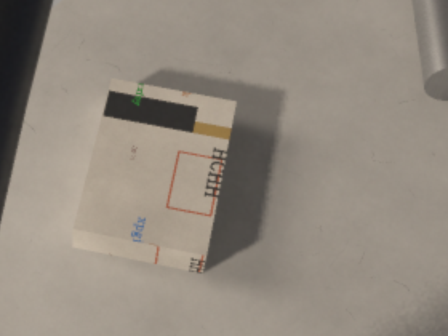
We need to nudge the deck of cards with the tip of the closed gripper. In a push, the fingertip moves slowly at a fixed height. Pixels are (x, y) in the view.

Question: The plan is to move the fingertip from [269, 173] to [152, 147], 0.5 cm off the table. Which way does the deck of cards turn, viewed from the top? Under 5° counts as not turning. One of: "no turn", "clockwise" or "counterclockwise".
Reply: counterclockwise
